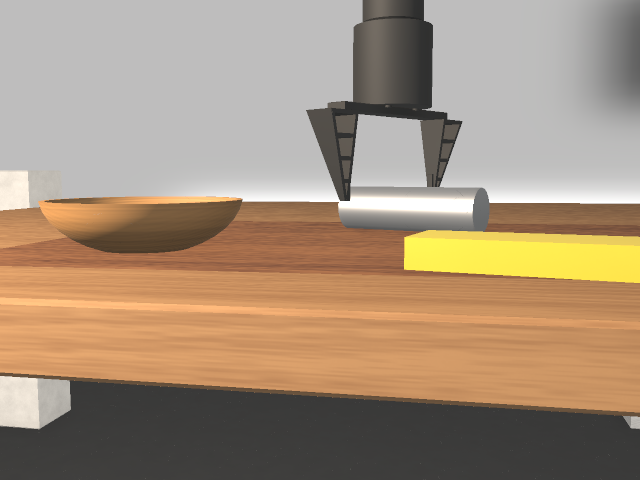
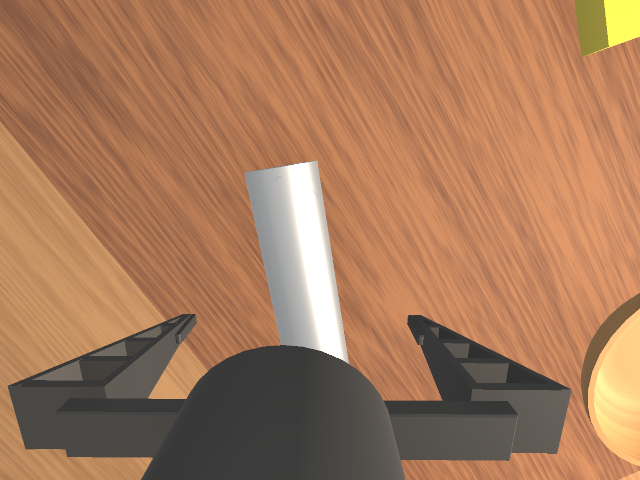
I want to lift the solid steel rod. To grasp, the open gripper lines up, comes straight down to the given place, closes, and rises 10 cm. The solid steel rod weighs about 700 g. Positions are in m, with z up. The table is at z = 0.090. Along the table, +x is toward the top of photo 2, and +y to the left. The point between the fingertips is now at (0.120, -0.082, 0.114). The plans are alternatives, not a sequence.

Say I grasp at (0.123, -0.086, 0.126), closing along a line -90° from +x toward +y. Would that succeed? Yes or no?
No

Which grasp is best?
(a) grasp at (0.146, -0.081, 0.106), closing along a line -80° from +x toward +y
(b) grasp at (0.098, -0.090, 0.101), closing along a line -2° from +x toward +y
(a)

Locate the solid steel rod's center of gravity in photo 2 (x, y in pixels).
(301, 277)

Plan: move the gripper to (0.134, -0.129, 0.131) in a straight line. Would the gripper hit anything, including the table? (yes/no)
no
